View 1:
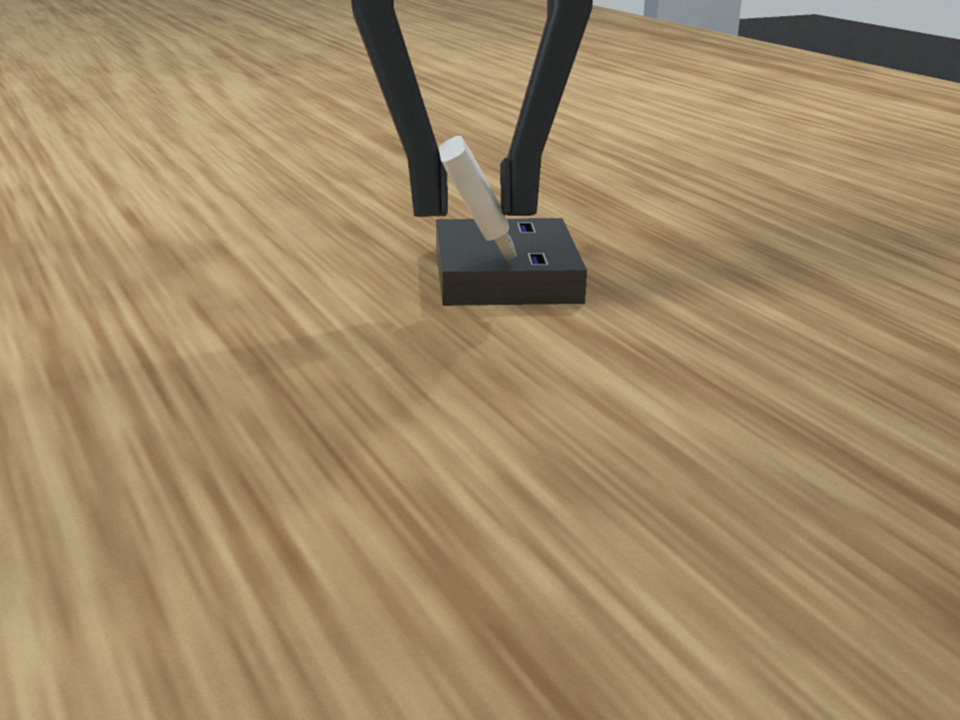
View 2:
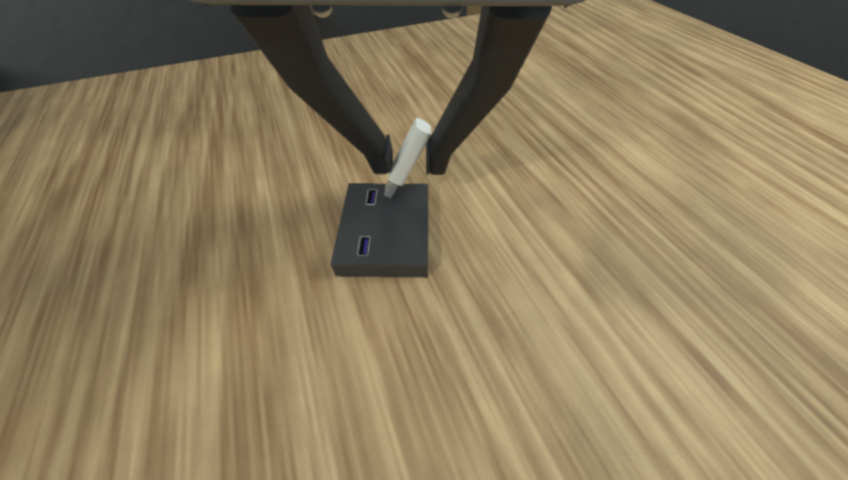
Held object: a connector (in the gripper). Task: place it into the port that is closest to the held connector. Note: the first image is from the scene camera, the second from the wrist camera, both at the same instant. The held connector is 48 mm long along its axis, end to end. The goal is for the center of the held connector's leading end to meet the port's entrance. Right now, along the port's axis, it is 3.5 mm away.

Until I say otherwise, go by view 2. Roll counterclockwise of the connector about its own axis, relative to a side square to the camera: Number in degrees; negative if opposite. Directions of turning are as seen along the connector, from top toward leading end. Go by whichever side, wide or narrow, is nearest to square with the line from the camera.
13
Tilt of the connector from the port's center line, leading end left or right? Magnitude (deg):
left, 30 deg
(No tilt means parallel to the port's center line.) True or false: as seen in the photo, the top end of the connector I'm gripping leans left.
False
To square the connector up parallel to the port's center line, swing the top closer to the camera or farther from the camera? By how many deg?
closer, 6 deg
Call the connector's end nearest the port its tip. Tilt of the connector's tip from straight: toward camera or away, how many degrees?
Toward, 6°
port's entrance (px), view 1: x=537, y=259
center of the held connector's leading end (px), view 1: x=509, y=251
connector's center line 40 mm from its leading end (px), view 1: x=462, y=167
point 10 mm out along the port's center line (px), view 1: x=538, y=233
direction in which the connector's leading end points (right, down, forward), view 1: [0.44, 0.69, 0.57]
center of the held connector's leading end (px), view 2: x=388, y=192
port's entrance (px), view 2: x=371, y=196
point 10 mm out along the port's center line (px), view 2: x=369, y=185
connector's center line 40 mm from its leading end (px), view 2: x=416, y=138
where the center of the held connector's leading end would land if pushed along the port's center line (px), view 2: x=388, y=195
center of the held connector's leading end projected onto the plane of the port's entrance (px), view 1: x=509, y=260
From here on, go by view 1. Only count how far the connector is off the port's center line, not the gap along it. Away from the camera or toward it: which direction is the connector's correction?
Away from the camera.
